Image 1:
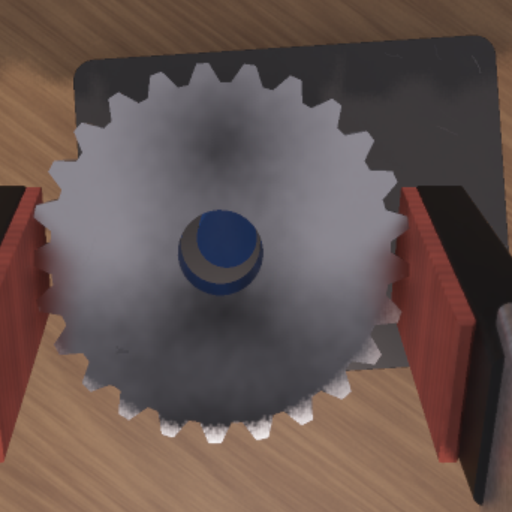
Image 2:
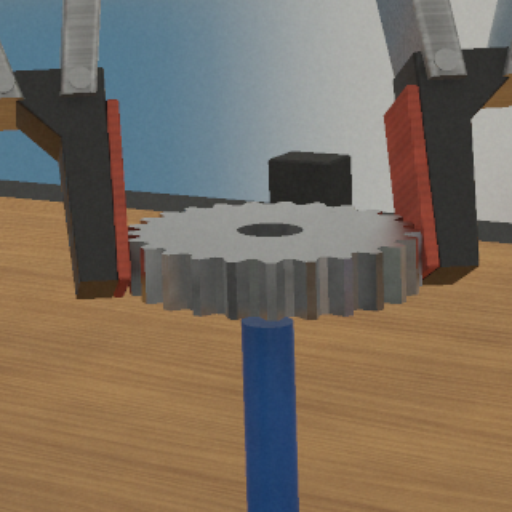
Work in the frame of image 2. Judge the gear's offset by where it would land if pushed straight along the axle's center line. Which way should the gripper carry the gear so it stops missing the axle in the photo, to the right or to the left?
It should carry it to the left.
